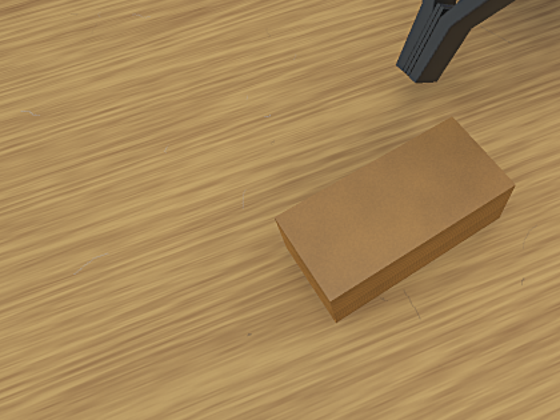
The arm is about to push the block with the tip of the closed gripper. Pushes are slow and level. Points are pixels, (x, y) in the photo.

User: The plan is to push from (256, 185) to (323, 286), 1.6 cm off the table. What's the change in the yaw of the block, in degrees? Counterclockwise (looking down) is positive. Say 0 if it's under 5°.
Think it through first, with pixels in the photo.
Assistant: In the photo, it goes mostly down.
The center of mass is at (395, 217).
The push's line passes left of the center of mass.
Pushing down, left of the center of mass, turns it counterclockwise.
Answer: 39
